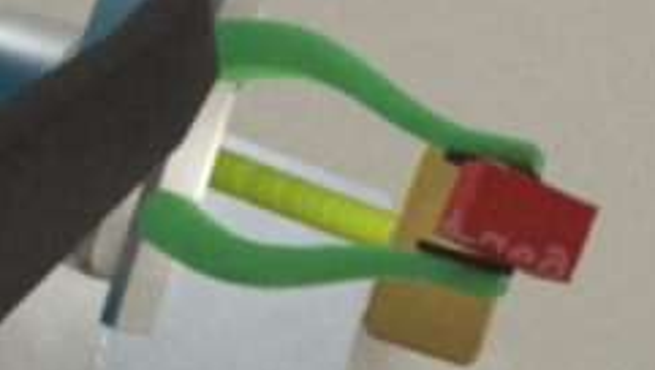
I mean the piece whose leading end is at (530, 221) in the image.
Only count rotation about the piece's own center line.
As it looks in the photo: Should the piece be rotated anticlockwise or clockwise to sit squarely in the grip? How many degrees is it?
anticlockwise, 5.5°
